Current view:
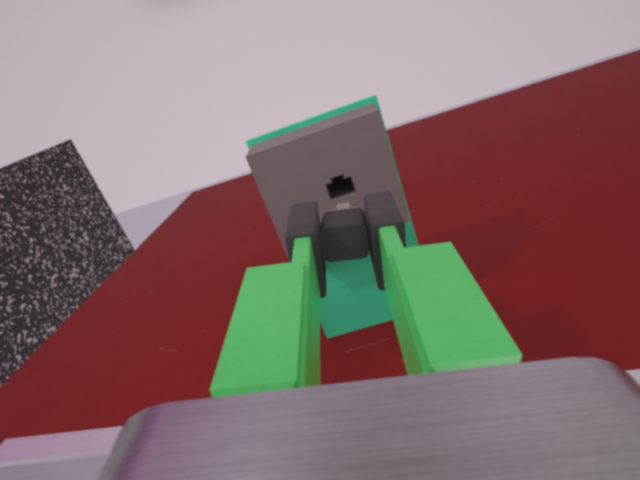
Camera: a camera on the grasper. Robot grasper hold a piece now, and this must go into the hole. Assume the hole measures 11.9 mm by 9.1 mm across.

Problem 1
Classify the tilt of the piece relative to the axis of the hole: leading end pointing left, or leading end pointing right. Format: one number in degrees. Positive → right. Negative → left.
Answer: 2
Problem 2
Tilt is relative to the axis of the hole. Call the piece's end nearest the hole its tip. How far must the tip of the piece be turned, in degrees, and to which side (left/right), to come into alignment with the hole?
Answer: 2 degrees, left
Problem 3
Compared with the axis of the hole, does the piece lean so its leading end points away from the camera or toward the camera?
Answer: away
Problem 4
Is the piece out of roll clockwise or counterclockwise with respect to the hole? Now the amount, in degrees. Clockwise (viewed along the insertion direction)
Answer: 11 degrees clockwise
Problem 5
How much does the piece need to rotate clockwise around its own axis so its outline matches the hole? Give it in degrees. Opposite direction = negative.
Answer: -11
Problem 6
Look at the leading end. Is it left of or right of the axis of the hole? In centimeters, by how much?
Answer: 0.00 cm
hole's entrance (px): [340, 187]
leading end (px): [344, 216]
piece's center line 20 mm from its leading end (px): [344, 228]
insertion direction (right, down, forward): [0.00, -0.42, 0.91]
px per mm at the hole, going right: 2.1
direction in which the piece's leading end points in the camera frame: [0.05, -0.27, 0.96]
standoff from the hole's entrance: 3.75 cm
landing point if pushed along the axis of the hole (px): [340, 187]
